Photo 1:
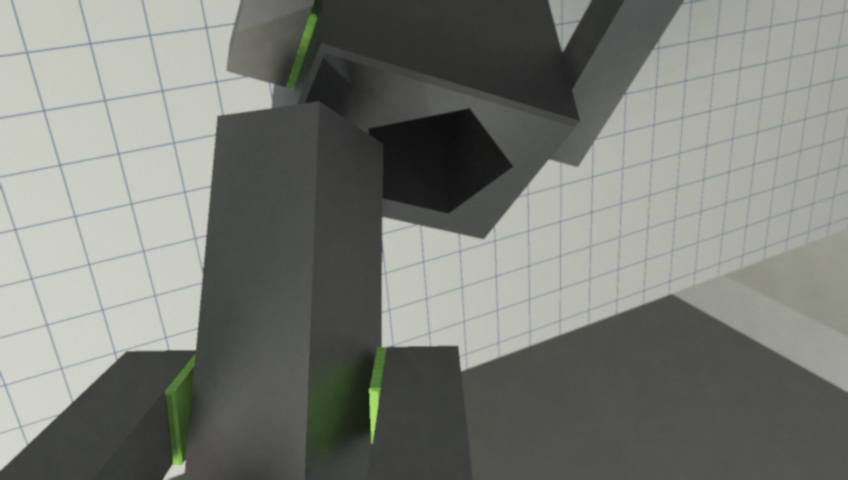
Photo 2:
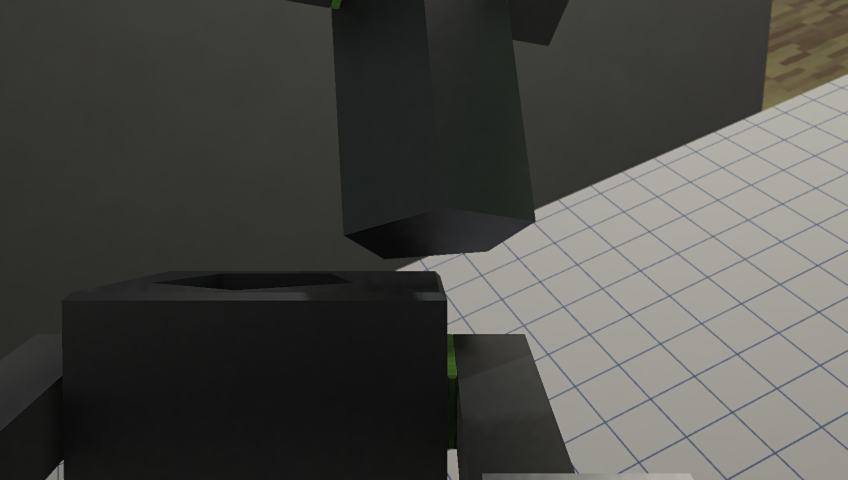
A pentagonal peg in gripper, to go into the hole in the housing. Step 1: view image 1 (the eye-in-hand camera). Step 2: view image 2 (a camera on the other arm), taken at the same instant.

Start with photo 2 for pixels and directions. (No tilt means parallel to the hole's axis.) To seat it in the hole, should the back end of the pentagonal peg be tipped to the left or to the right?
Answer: right
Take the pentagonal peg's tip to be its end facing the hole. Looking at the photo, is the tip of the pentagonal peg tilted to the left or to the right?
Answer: To the right.
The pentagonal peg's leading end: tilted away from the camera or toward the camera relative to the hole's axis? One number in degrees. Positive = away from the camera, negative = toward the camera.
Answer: -17.2
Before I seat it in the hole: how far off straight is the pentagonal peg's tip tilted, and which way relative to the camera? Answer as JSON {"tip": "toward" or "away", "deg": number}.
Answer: {"tip": "toward", "deg": 17.2}
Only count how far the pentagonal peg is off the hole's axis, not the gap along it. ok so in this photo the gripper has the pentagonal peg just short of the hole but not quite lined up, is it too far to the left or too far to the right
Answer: too far to the right
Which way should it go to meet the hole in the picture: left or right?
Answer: Left
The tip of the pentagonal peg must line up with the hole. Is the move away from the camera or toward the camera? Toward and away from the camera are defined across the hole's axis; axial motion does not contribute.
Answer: Away
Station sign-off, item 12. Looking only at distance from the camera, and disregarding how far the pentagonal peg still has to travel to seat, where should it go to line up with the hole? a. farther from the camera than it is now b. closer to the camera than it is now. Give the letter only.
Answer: a
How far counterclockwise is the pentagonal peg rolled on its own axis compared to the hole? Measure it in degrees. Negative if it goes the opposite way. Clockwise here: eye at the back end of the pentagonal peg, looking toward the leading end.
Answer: 1.7
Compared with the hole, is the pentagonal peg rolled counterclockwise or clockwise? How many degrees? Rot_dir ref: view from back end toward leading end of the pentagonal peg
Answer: Counterclockwise, 1.7°
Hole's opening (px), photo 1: [433, 164]
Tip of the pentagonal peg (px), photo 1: [297, 141]
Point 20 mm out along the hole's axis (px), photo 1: [439, 231]
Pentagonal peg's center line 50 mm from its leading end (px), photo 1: [285, 382]
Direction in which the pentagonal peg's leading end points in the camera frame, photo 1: [-0.01, -0.94, 0.34]
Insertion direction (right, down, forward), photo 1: [-0.06, -0.80, 0.60]
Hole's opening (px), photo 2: [259, 279]
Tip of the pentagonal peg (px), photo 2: [439, 236]
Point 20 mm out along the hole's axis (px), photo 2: [259, 175]
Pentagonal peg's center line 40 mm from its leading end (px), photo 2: [421, 43]
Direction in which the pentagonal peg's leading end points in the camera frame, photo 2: [0.08, 0.96, -0.27]
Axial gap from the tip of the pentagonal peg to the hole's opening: 0.008 m
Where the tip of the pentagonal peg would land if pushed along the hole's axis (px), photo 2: [438, 282]
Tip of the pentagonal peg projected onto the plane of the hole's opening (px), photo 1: [299, 113]
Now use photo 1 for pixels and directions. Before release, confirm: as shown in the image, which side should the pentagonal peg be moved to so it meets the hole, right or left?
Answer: Right
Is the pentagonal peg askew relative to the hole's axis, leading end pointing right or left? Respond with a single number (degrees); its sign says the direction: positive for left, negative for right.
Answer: -1.5
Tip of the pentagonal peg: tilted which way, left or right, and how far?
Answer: 1.5° to the right
